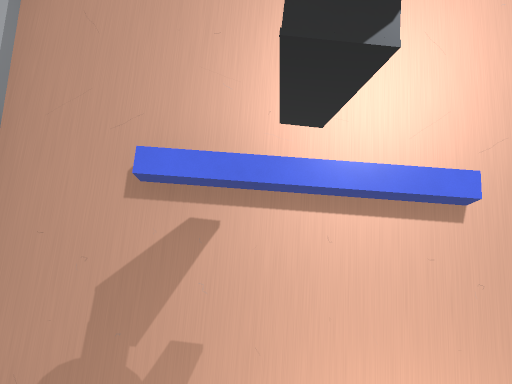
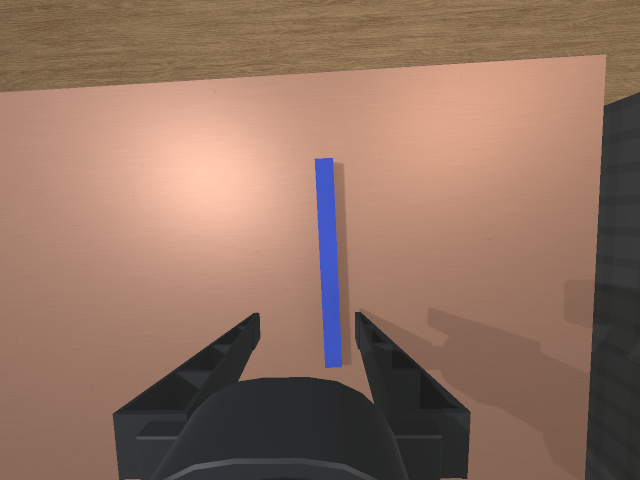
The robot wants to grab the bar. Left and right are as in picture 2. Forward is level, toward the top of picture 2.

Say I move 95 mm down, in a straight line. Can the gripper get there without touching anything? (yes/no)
yes

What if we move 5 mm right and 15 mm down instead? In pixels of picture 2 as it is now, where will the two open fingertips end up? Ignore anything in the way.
(272, 316) and (359, 315)

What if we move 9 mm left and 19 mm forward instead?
(246, 296) and (341, 295)

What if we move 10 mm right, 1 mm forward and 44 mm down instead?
(284, 300) and (359, 299)

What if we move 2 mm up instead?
(259, 326) and (355, 325)

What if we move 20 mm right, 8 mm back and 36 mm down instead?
(296, 315) and (374, 315)

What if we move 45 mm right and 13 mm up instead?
(330, 335) and (433, 334)

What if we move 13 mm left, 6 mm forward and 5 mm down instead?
(242, 312) and (334, 312)

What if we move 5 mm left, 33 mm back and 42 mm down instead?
(266, 342) and (341, 341)
